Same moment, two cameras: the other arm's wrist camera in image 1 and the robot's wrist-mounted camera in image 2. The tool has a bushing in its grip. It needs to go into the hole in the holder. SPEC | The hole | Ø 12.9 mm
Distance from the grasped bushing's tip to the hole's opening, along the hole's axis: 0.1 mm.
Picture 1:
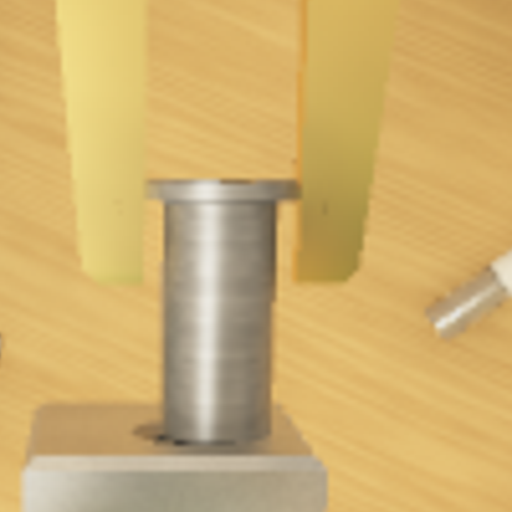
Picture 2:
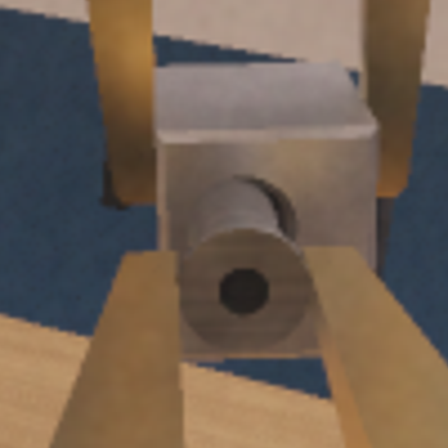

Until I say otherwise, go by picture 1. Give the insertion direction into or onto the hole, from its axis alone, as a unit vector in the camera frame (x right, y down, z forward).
[0.00, 0.97, 0.26]
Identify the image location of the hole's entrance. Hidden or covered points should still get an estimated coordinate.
(200, 432)
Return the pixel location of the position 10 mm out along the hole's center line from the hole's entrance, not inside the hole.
(201, 344)
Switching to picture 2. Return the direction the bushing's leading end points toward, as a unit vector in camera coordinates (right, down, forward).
[-0.02, -0.35, 0.94]
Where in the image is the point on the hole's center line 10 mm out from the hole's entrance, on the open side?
(248, 252)
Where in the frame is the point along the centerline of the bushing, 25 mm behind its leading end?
(242, 283)
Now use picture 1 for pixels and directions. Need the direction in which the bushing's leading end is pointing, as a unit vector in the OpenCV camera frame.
[0.00, 0.97, 0.26]
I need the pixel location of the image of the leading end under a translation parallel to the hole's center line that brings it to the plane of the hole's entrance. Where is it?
(215, 434)
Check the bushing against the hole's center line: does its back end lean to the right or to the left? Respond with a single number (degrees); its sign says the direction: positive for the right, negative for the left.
0.0
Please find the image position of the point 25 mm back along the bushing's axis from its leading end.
(220, 207)
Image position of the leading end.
(215, 432)
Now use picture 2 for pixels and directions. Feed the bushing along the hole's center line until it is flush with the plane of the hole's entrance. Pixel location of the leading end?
(232, 220)
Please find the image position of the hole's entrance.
(243, 228)
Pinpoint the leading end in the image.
(232, 220)
